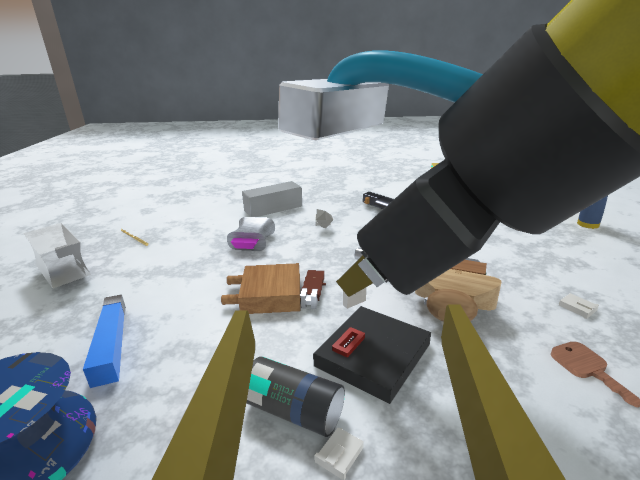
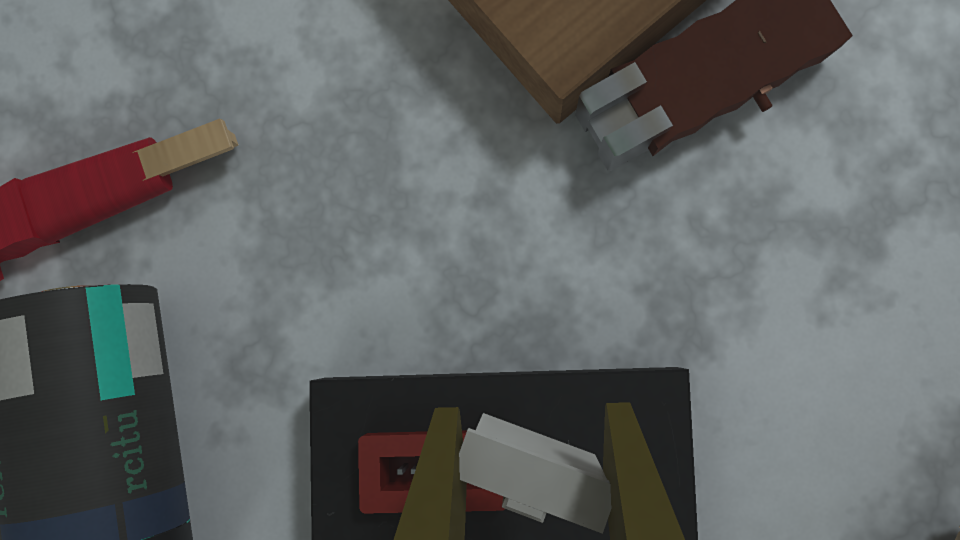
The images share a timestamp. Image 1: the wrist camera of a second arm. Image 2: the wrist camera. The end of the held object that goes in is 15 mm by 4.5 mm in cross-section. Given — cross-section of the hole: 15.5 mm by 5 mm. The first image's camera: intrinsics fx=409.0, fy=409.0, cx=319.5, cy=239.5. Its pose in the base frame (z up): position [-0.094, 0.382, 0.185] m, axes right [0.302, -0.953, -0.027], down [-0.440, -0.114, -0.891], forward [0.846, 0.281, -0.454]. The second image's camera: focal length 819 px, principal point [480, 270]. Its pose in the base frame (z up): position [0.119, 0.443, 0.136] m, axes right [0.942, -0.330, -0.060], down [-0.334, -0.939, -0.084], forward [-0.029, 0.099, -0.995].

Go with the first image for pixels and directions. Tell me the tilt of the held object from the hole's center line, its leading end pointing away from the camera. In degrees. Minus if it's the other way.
1
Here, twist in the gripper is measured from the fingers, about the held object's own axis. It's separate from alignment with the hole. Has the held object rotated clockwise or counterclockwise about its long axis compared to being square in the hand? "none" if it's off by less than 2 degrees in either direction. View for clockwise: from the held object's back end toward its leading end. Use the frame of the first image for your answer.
clockwise
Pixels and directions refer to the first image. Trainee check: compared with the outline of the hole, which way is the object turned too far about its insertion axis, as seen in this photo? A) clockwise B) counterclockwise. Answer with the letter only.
A
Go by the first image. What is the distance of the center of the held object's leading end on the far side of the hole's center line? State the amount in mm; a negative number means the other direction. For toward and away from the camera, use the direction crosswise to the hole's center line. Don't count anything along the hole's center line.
15
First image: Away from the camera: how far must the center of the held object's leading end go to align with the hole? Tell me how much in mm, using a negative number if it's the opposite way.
-15
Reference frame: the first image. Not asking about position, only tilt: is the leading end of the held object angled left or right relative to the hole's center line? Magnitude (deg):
left, 1 degree
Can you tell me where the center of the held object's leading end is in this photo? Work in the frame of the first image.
[354, 303]
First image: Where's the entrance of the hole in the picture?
[348, 339]
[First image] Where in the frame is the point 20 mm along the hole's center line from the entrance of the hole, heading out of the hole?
[349, 313]
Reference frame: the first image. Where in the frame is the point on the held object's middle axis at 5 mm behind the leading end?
[354, 296]
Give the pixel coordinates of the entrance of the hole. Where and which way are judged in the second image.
[431, 472]
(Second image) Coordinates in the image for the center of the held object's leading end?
[532, 450]
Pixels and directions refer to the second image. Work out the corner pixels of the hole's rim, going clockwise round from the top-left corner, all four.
[379, 457], [483, 454], [484, 488], [380, 491]
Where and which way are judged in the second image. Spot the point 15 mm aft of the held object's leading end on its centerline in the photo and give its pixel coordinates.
[533, 472]
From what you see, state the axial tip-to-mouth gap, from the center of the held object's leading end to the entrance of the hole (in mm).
16 mm
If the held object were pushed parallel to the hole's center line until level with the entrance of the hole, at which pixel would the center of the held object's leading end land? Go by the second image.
[532, 435]
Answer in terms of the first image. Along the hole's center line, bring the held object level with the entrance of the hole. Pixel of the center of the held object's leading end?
[354, 323]
